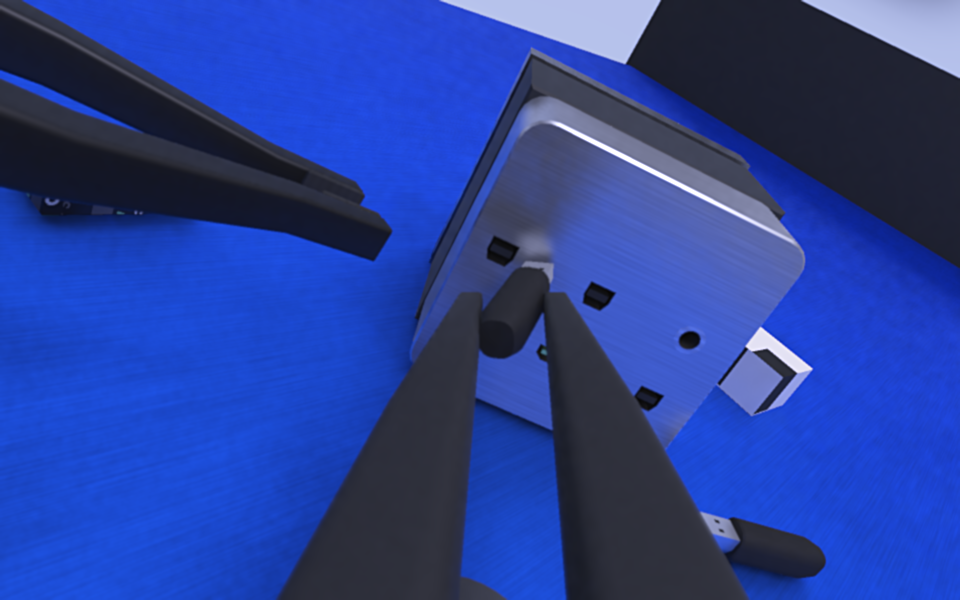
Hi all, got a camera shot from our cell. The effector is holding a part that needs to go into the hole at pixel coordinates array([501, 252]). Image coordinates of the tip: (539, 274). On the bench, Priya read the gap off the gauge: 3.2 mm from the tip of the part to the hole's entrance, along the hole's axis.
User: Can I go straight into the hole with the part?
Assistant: No. Swing the part's back end 13 degrees right and 6 degrees farther from the camera, pivoting on its tip. Twist it 27 degrees clockwise, as seen from its back end. Shift the part 11.3 mm left and 4.9 mm closer to the camera. Then guide it straight in.
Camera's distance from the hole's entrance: 20.6 cm
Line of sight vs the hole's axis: 24 degrees
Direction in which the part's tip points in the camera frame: [0.28, -0.34, 0.90]
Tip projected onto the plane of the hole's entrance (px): (539, 269)
